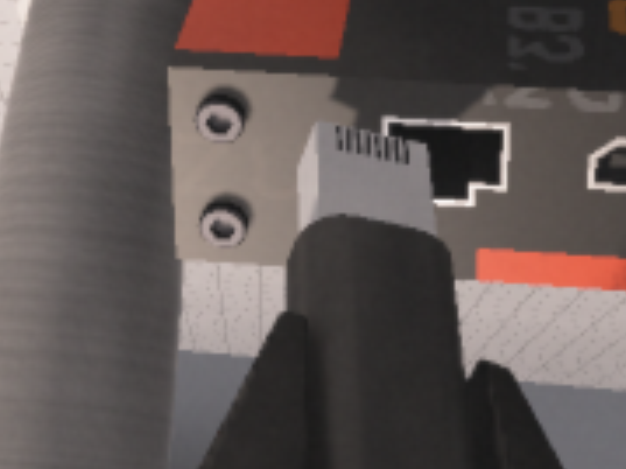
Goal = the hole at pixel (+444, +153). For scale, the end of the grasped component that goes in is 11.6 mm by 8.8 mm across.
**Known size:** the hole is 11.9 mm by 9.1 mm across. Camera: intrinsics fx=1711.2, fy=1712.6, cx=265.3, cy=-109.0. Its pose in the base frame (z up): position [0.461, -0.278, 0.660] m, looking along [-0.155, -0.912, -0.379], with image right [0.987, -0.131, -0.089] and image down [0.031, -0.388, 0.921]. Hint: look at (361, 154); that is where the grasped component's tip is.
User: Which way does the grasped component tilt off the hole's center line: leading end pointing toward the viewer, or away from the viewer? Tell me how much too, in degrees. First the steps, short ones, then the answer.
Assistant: If it were straight, the grasped component would be seen about 33° from end-on
It's seen about 42° from end-on
Its back end leans 42 - 33 = 9° away from the viewer, so its leading end points toward the viewer
Final answer: Toward, 9°

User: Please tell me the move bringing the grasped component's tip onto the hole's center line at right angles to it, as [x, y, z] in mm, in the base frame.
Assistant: [8.2, -2.1, 1.7]

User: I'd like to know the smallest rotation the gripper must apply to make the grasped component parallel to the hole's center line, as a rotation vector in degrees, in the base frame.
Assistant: [-9, -5, 5]

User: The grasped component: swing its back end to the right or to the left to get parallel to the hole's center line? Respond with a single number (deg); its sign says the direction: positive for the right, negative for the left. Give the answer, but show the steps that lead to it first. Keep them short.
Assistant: Leading end at (361, 154)
30 mm back along its center line: (376, 387)
If it were straight, that would be at (332, 345)
The difference has a component of 48.1 px to the right
At about 11.66 px/mm, that's 48.1 / 11.66 = 4.1 mm
Its back end leans asin(4.1 / 30) = 8° that way, so its leading end points to the left
Final answer: -8

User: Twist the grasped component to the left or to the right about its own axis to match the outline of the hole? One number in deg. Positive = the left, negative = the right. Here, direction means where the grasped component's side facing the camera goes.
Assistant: 17

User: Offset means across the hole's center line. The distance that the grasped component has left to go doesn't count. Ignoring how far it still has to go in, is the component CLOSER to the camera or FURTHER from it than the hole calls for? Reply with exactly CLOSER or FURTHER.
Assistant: CLOSER

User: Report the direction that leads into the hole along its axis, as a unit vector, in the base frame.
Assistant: [-0.02, -0.68, -0.73]

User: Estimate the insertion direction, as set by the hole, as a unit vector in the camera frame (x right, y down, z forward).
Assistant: [0.14, -0.41, 0.90]

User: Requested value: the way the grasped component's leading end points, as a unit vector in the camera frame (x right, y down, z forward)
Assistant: [0.01, -0.54, 0.84]

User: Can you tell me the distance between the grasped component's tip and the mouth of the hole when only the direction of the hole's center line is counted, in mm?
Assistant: 5.0 mm

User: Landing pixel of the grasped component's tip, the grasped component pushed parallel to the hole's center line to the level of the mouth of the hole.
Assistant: (365, 128)

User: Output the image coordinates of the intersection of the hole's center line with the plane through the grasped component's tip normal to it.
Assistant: (442, 180)
